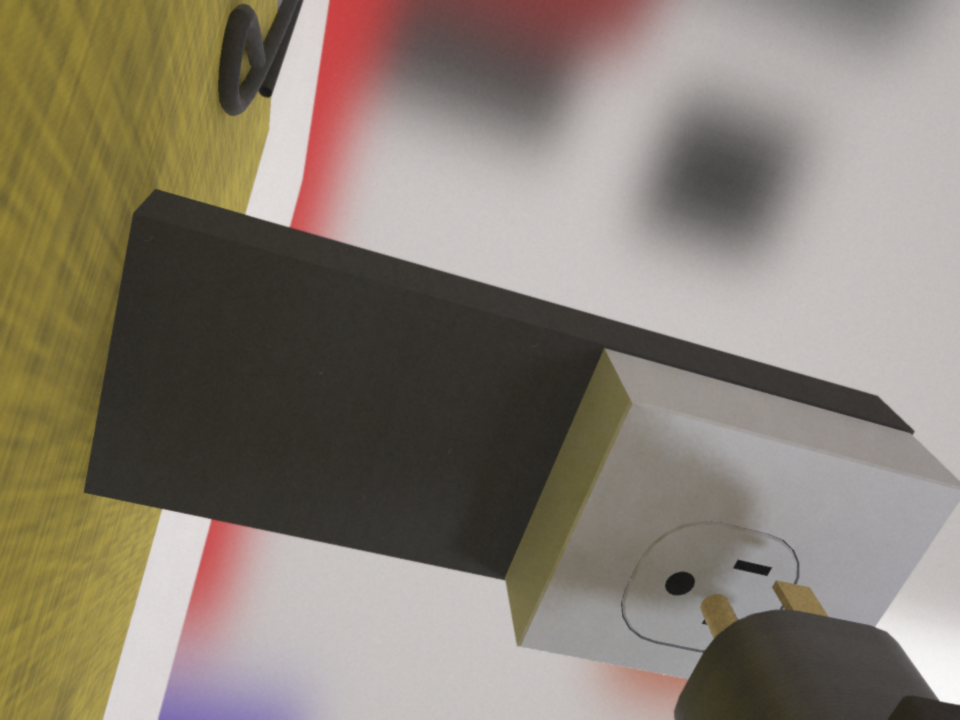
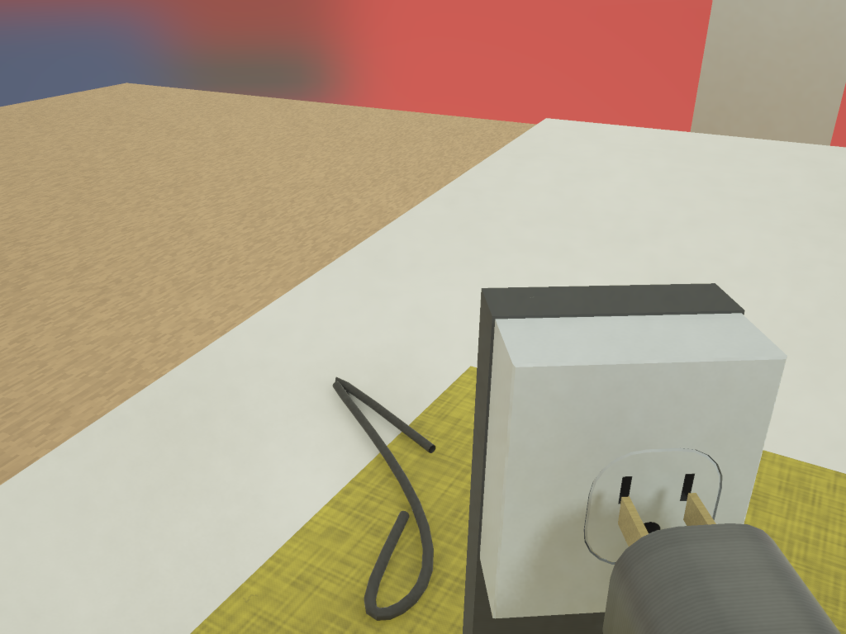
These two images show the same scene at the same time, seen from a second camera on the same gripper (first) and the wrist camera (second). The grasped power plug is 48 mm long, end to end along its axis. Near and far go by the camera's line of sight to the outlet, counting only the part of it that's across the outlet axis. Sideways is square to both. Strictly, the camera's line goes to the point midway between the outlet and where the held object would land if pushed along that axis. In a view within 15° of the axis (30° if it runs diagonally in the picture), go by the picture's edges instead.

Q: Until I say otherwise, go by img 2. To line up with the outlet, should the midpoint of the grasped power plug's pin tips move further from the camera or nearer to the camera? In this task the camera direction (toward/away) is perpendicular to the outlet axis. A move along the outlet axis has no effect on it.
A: Further

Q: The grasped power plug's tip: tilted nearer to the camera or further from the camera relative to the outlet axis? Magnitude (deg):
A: 0.2° further
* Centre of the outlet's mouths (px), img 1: [710, 590]
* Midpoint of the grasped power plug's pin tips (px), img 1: [745, 609]
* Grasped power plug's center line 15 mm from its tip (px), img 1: [782, 679]
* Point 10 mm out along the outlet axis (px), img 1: [730, 631]
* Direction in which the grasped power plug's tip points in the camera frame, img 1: [-0.09, -0.44, 0.89]
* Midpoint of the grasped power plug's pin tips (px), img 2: [652, 528]
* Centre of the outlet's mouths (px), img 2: [652, 509]
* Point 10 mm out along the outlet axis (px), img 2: [671, 544]
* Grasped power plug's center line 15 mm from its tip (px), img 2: [683, 588]
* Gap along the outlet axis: 7.7 mm
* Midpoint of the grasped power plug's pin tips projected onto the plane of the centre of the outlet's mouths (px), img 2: [638, 501]
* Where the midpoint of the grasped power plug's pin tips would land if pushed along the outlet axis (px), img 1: [729, 578]
